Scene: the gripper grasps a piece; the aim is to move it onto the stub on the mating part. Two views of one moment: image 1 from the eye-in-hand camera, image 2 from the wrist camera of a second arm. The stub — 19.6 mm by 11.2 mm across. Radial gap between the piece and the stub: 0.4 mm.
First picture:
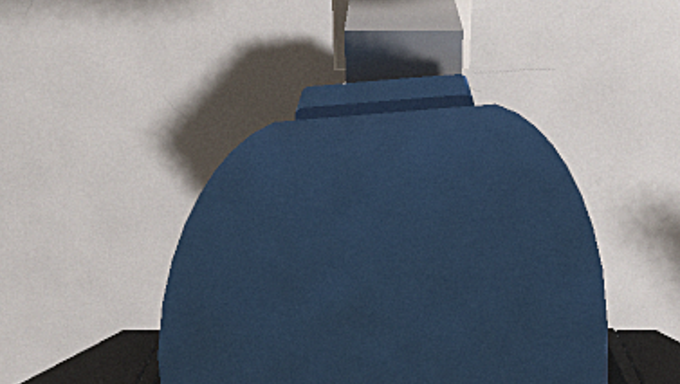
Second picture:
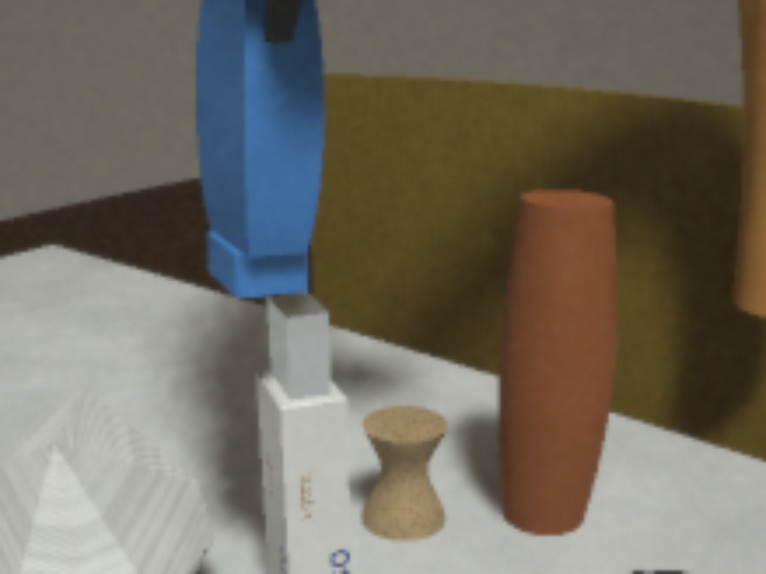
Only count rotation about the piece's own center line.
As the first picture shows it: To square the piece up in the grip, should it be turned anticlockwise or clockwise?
clockwise
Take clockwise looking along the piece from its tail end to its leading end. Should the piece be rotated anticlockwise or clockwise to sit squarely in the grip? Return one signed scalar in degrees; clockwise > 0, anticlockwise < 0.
+5
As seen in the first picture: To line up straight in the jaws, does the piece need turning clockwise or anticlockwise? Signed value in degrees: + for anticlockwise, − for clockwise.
-5
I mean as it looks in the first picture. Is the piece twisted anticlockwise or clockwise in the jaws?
anticlockwise
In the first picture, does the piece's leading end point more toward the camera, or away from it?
away
